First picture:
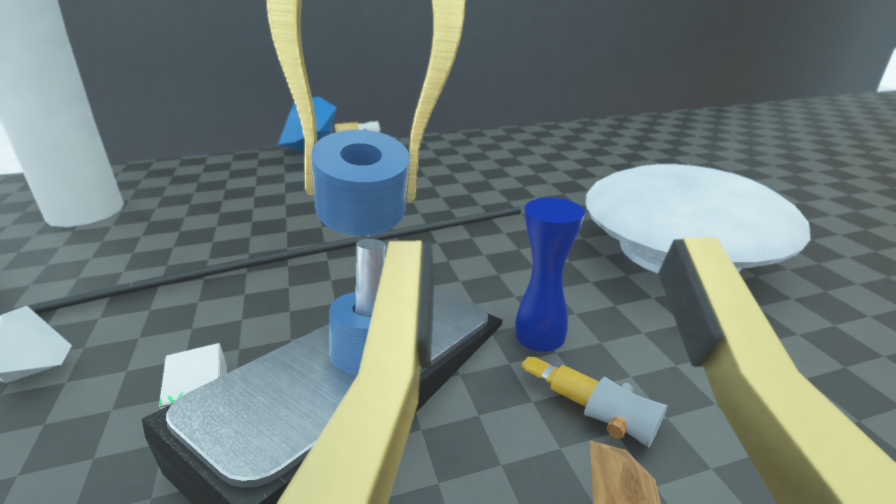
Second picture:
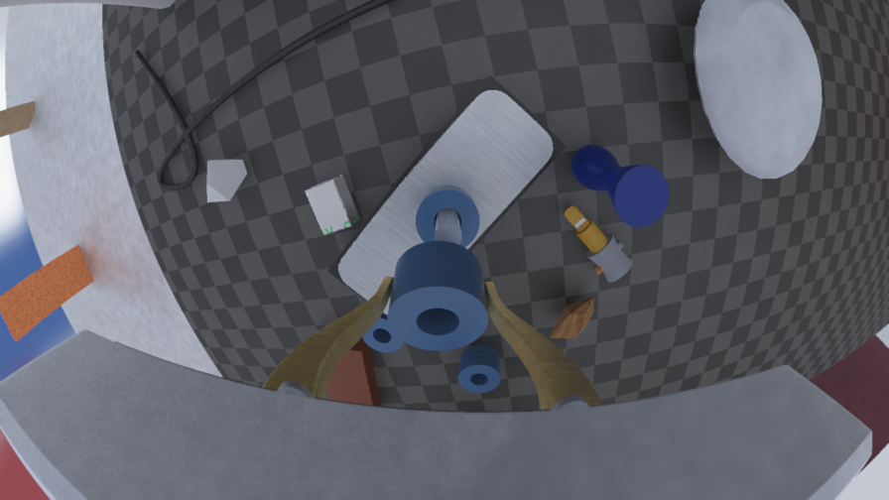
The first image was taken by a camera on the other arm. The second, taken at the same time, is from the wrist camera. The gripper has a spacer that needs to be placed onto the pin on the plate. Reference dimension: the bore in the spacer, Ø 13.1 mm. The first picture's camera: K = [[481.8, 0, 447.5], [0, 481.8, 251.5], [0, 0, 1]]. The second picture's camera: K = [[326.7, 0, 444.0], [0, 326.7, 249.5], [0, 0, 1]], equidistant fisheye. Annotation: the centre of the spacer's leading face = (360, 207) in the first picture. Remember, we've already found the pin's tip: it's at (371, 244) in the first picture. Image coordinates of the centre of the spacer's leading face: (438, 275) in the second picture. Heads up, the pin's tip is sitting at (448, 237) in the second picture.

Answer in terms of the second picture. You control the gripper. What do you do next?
Tilt the spacer's rear end 21 degrees closer to the camera, pivoting on its leading end. Move the spacer 3 mm right and 9 mm closer to the camera. Then push it straight on.
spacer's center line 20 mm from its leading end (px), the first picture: (361, 157)
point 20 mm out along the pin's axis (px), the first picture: (372, 192)
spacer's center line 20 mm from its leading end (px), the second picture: (437, 319)
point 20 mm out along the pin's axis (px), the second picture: (448, 252)
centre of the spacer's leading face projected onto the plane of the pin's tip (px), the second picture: (439, 259)
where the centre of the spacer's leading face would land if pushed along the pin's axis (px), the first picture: (359, 253)
